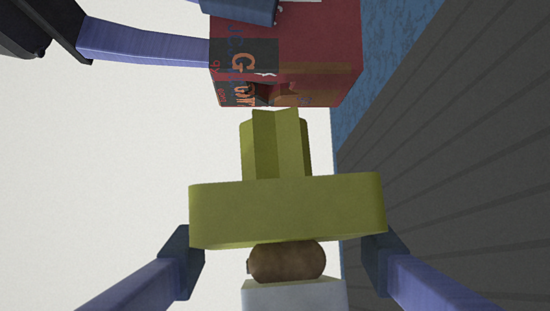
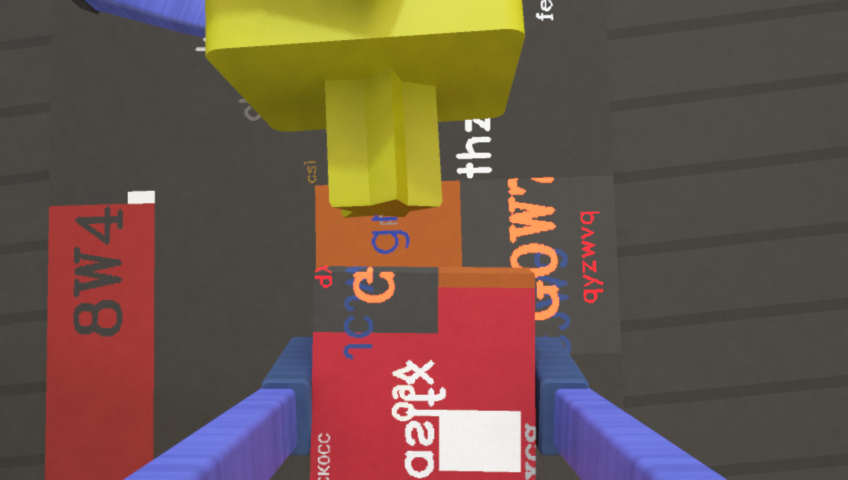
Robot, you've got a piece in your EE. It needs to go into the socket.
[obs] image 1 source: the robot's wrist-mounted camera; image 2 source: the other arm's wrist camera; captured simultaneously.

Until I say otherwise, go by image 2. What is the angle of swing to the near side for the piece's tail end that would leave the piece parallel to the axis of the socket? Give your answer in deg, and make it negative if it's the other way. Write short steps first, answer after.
Tip at (383, 210)
30 mm back along its center line: (376, 64)
If it were straight, that would be at (385, 61)
The difference has a component of 3.4 px to the far side
At about 1.69 px/mm, that's 3.4 / 1.69 = 2.0 mm
Its tail end leans asin(2.0 / 30) = 4° that way, so its tip points to the near side
Answer: 4

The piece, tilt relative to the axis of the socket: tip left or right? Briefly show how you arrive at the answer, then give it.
Tip at (383, 210)
30 mm back along its center line: (376, 64)
If it were straight, that would be at (385, 61)
The difference has a component of 9.1 px left
At about 4.96 px/mm, that's 9.1 / 4.96 = 1.8 mm
Its tail end leans asin(1.8 / 30) = 3° that way, so its tip points right
Answer: Right

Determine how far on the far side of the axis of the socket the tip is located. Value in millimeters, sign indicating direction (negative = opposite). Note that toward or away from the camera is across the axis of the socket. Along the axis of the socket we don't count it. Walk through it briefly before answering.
Image 2: tip at (383, 210), socket at (429, 268)
Image 1: tip at (273, 117), socket at (269, 92)
Let g be the gap along the axis, d the offset away from image 2's camera, and s the offset to the right in image 2
s ≈ -9.1 mm
In image 2 it looks 11.4 mm out along the axis: 1.0 g - 0.01 d = 11.4
In image 1 it looks 1.1 mm across the axis (right is positive): 1.0 d + 0.03 s = 1.1
Solving: g = 11.4 mm, d = 1.4 mm
Answer: 1.4

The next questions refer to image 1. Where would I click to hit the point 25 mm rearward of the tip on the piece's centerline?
(279, 195)

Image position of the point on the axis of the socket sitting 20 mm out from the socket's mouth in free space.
(270, 149)

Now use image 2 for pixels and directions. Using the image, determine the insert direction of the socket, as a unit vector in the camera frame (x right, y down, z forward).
[-0.01, 1.00, -0.06]

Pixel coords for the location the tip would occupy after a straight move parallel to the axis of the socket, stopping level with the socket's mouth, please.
(382, 267)

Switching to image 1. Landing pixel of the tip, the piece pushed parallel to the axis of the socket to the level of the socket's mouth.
(273, 83)

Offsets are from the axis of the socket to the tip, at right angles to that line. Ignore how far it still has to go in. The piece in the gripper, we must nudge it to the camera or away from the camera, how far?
Away from the camera, 9.1 mm.

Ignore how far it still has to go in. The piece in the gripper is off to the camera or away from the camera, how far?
To the camera, 9.1 mm.
